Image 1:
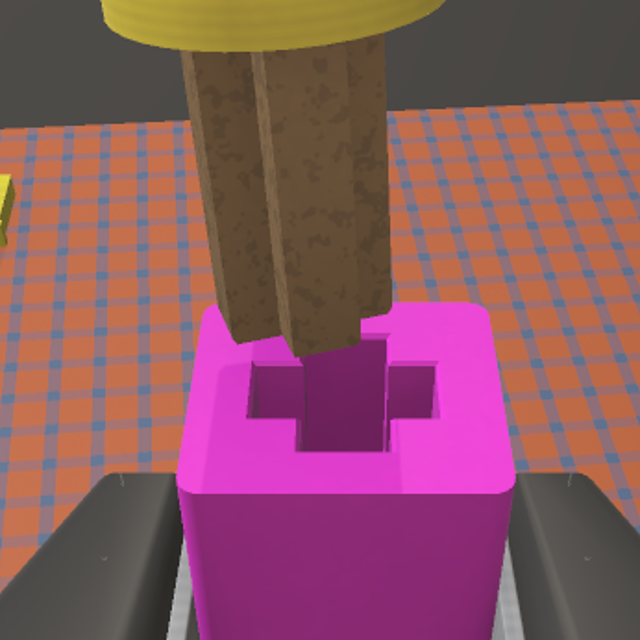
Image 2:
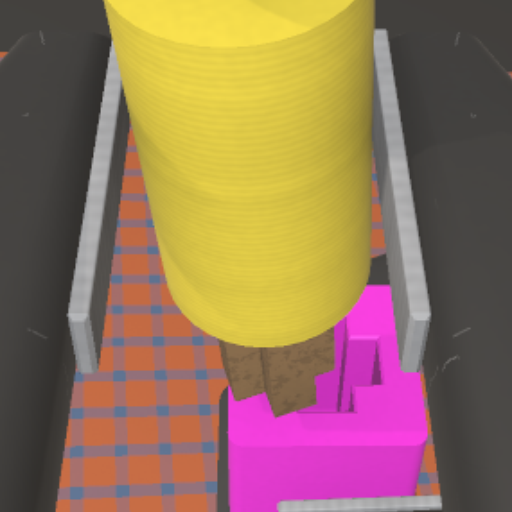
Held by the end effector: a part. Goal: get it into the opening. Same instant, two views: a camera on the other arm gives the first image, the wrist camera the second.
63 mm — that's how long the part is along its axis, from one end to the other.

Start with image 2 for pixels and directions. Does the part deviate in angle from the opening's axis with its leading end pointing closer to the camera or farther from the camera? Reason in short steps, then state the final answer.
Leading end at (279, 368)
30 mm back along its center line: (257, 158)
If it were straight, that would be at (286, 141)
The difference has a component of 17.1 px closer to the camera
At about 9.31 px/mm, that's 17.1 / 9.31 = 1.8 mm
Its back end leans asin(1.8 / 30) = 3° that way, so its leading end points farther from the camera
Answer: Farther

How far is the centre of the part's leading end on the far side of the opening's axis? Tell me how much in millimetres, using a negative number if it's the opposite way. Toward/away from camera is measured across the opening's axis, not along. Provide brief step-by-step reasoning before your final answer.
Image 2: leading end at (279, 368), opening at (323, 360)
Image 1: leading end at (305, 314), opening at (345, 388)
Let g be the gap along the axis, d the offset away from image 2's camera, and s the offset to the right in image 2
s ≈ -4.2 mm
In image 2 it looks -1.2 mm out along the axis: 0.57 g + 0.82 d + 0.03 s = -1.2
In image 1 it looks 4.5 mm out along the axis: 0.8 g - 0.05 d - 0.6 s = 4.5
Solving: g = 2.3 mm, d = -2.9 mm
Answer: -2.9

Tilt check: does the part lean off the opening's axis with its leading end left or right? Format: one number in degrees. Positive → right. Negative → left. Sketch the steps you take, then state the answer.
Leading end at (279, 368)
30 mm back along its center line: (257, 158)
If it were straight, that would be at (286, 141)
The difference has a component of 27.9 px left
At about 13.3 px/mm, that's 27.9 / 13.3 = 2.1 mm
Its back end leans asin(2.1 / 30) = 4° that way, so its leading end points right
Answer: 4

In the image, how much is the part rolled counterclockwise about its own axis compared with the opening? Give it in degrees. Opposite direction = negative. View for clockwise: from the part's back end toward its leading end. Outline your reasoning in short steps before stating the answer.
Across its leading end, its midline runs from (231, 384) to (325, 353)
Matched to the opening, that would run from (229, 370) to (328, 366)
So it's rolled about 17° counterclockwise
Answer: 17

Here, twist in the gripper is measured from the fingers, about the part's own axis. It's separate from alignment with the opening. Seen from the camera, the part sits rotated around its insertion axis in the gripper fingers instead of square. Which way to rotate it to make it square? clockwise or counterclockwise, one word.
clockwise

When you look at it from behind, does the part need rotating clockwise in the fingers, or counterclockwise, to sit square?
clockwise
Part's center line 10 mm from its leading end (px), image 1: (290, 151)
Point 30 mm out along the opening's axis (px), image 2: (341, 140)
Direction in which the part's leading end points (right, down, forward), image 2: [0.06, 0.70, 0.71]
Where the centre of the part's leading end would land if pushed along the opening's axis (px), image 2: (278, 382)
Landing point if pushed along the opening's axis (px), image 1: (306, 345)

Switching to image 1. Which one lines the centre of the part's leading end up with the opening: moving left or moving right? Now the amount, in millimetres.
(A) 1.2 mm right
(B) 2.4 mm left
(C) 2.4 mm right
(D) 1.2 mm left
C

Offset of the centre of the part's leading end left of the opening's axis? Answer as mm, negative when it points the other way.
2.4
